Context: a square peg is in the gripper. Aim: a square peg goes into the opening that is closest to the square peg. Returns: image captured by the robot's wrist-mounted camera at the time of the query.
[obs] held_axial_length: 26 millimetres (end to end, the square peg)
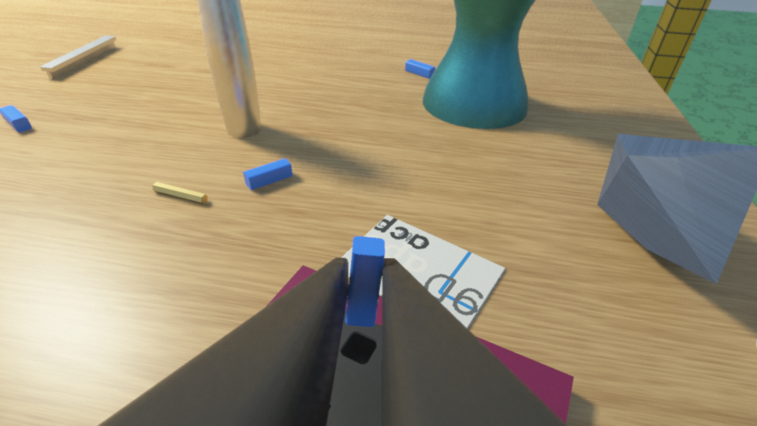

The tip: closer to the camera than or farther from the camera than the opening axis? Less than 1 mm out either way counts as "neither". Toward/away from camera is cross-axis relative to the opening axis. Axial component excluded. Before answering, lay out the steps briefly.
Tip at (360, 315), opening at (359, 347)
Gap along the axis ≈ 14.9 mm
Pushed straight in, it lands at (360, 343)
Its miss has a component of 3.6 px farther from the camera
Scale that way ≈ 2.65 px/mm
Offset = 3.6 / 2.65 = 1.4 mm
So: Farther
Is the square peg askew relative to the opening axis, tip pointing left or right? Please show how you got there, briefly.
Tip at (360, 315)
20 mm back along its center line: (366, 263)
If it were straight, that would be at (360, 270)
The difference has a component of 6.6 px right
At about 3.55 px/mm, that's 6.6 / 3.55 = 1.9 mm
Its upper end leans asin(1.9 / 20) = 5° that way, so its tip points left
So: Left
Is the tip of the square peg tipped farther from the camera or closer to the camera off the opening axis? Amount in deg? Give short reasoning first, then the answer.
Tip at (360, 315)
20 mm back along its center line: (366, 263)
If it were straight, that would be at (360, 270)
The difference has a component of 8.7 px farther from the camera
At about 2.59 px/mm, that's 8.7 / 2.59 = 3.4 mm
Its upper end leans asin(3.4 / 20) = 10° that way, so its tip points closer to the camera
So: 10 degrees closer
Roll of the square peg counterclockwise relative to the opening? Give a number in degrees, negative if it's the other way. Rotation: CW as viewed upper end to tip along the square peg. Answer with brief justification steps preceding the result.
Across its tip, its midline runs from (345, 314) to (375, 316)
Matched to the opening, that would run from (347, 310) to (373, 321)
So it's rolled about 26° counterclockwise
So: 26
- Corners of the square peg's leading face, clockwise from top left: (346, 304), (375, 306), (375, 327), (344, 325)
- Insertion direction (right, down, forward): [-0.02, 0.77, 0.63]
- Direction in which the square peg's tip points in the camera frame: [-0.11, 0.87, 0.49]
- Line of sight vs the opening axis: 33 degrees
